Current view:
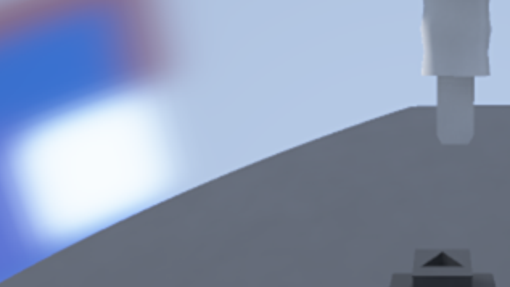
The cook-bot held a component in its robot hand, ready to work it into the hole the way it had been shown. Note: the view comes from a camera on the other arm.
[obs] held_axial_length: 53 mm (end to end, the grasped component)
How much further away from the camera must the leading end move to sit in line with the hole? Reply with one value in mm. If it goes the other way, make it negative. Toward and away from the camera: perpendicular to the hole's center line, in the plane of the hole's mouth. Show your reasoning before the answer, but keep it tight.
Leading end at (454, 142), hole at (442, 261)
Gap along the axis ≈ 22.9 mm
Pushed straight in, it lands at (454, 247)
Its miss has a component of 13.8 px further from the camera
Scale that way ≈ 1.94 px/mm
Offset = 13.8 / 1.94 = 7.1 mm
Answer: -7.1
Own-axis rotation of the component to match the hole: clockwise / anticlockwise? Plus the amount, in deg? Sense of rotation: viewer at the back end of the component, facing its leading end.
0°
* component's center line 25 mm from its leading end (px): (455, 16)
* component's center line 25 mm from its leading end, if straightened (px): (455, 16)
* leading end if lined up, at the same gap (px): (442, 150)
